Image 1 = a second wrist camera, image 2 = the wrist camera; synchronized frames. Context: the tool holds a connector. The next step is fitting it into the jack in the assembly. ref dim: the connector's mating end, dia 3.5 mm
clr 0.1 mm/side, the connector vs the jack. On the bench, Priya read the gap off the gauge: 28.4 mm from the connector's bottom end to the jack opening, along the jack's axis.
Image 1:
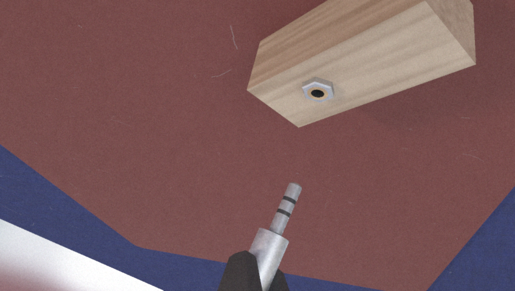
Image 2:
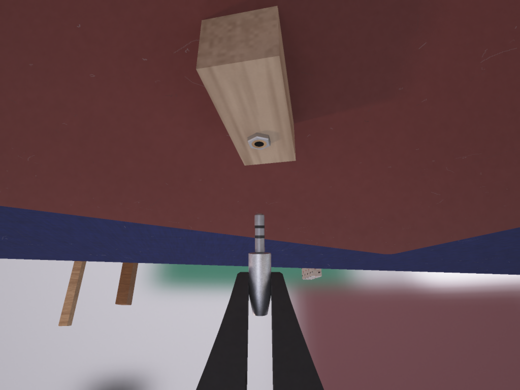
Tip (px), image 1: (296, 184)
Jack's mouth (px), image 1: (317, 93)
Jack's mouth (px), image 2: (259, 144)
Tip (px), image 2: (259, 213)
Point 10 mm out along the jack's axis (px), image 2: (259, 166)
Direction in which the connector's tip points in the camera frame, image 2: [-0.01, -0.99, 0.11]
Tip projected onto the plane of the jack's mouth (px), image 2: (259, 146)
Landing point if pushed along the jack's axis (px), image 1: (312, 95)
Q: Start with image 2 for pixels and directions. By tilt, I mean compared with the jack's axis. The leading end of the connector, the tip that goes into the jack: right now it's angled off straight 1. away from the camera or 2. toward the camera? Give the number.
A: 2
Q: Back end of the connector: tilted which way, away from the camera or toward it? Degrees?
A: Away from the camera, 16°
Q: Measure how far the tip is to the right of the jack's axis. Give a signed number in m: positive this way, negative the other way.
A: 0.0002
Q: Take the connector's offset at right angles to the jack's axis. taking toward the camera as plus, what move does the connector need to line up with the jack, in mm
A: +1.7 mm
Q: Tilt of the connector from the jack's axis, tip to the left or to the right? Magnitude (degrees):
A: 0 degrees
